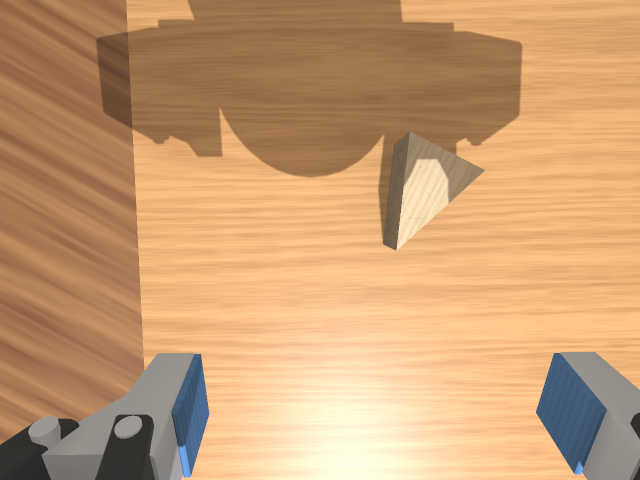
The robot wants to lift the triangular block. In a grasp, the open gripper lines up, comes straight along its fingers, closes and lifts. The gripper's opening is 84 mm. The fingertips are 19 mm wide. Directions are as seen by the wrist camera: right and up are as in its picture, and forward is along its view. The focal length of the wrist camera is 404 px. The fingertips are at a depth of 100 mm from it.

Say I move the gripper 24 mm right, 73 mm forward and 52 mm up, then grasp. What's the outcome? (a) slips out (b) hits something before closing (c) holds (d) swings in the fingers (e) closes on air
c
